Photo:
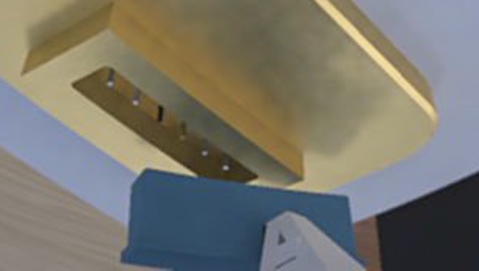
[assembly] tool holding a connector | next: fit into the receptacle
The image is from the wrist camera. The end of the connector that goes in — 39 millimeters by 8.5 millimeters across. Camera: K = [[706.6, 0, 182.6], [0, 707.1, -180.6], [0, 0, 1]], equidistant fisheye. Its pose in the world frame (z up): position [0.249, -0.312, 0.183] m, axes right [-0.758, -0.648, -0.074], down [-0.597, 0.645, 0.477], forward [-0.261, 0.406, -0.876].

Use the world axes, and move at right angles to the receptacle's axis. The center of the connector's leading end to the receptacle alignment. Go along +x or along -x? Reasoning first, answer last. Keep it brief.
Move right ≈ -13.1 mm, along [-0.77, -0.64, 0.00]
Move farther from the camera ≈ -10.7 mm, along [-0.64, 0.77, 0.00]
x: -13.1 × -0.77 + -10.7 × -0.64 = 16.9 mm
Answer: +x
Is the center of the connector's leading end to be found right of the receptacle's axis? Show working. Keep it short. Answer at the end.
Leading end at [243, 193], receptacle at [170, 136]
Gap along the axis ≈ 4.4 mm
Pushed straight in, it lands at [243, 173]
Its miss has a component of 75.3 px right
Scale that way ≈ 5.74 px/mm
Offset = 75.3 / 5.74 = 13.1 mm
Answer: yes
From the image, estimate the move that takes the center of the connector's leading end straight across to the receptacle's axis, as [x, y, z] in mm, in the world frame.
[16.9, 0.2, 0.0]
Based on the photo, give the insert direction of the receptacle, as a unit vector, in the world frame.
[0.00, 0.00, -1.00]
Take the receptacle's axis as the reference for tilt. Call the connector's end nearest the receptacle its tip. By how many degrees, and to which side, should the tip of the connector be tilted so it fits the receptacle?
4° to the right
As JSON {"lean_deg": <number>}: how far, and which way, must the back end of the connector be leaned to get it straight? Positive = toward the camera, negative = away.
{"lean_deg": 6}
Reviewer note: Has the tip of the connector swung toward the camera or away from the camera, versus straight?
The tip has swung 6° toward the camera.
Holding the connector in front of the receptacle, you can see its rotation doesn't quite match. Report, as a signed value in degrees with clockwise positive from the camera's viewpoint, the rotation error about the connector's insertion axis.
-29 degrees
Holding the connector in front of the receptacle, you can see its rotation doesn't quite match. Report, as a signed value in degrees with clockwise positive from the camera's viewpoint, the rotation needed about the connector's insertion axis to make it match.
+29 degrees
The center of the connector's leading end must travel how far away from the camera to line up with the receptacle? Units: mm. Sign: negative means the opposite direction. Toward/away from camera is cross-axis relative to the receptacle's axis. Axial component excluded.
-10.7
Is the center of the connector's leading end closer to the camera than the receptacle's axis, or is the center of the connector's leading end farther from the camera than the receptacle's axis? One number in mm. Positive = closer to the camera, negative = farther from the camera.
-10.7
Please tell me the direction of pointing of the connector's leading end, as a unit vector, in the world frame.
[0.11, -0.04, -0.99]
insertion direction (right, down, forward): [0.07, -0.48, 0.88]
